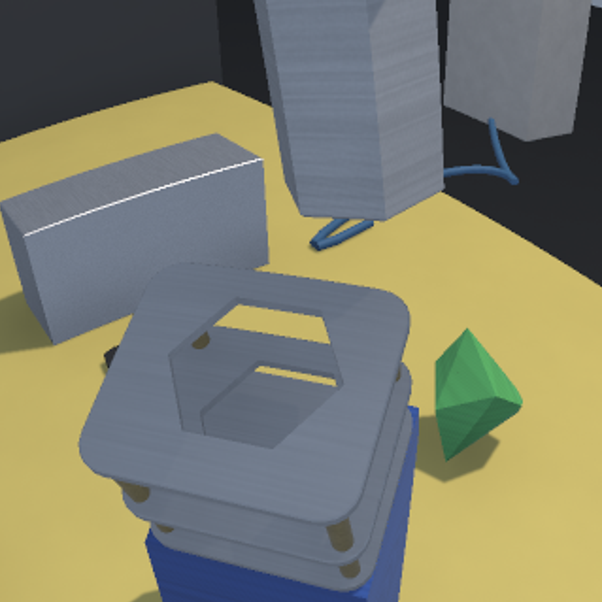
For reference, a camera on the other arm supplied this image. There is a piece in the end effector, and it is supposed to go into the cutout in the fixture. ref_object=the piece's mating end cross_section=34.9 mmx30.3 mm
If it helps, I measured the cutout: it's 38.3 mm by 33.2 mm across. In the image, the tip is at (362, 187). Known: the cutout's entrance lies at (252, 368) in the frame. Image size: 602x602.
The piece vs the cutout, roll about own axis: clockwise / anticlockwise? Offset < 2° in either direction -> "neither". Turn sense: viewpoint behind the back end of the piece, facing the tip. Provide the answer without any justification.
neither

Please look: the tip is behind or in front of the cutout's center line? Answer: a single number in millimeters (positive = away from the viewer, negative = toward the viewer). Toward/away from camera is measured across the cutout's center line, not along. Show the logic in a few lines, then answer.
Tip at (362, 187), cutout at (252, 368)
Gap along the axis ≈ 11.3 mm
Pushed straight in, it lands at (366, 222)
Its miss has a component of 119.7 px away from the viewer
Scale that way ≈ 3.66 px/mm
Offset = 119.7 / 3.66 = 32.7 mm
Answer: 32.7

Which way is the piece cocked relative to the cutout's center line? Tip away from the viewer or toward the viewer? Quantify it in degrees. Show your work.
If it were straight, the piece would be seen about 45° from end-on
It's seen about 63° from end-on
Its back end leans 63 - 45 = 18° away from the viewer, so its tip points toward the viewer
Answer: 18° toward

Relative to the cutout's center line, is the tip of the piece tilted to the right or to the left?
left

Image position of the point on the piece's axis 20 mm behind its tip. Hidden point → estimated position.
(353, 102)

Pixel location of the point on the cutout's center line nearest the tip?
(241, 337)

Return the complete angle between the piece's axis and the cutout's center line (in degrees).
18
